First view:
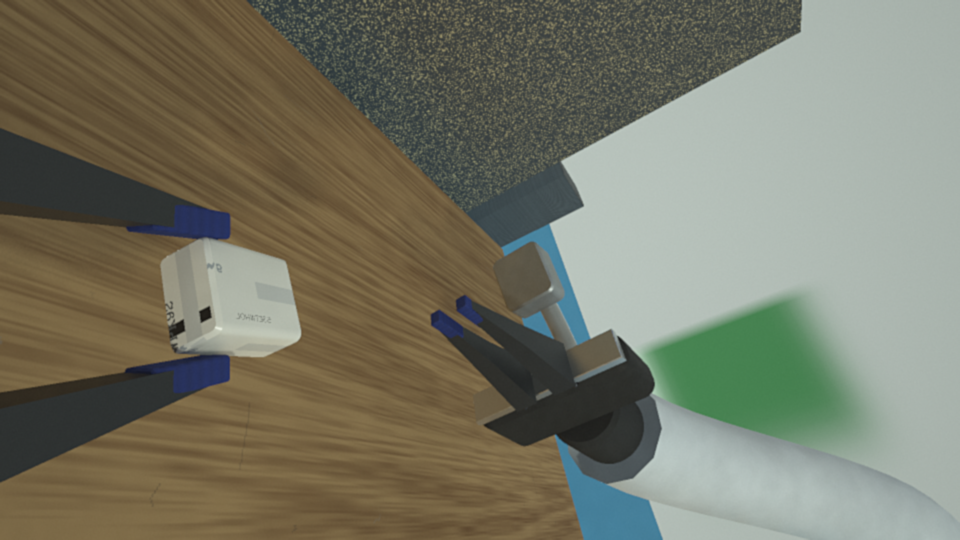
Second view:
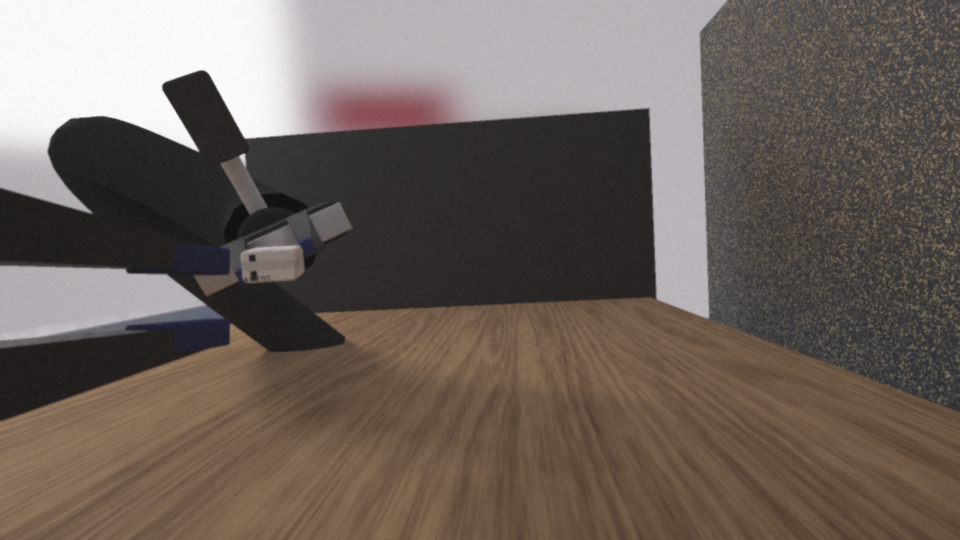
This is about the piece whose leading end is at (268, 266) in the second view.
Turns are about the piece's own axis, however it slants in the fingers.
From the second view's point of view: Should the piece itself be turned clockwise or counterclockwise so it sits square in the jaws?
counterclockwise
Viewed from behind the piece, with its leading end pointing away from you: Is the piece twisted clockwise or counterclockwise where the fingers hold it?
counterclockwise
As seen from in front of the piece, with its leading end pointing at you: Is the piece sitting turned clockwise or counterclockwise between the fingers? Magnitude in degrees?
clockwise, 23°
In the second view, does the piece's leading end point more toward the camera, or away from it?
toward
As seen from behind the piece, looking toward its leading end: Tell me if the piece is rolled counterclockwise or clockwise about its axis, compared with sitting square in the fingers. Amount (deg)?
counterclockwise, 23°
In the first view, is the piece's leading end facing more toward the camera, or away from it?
away
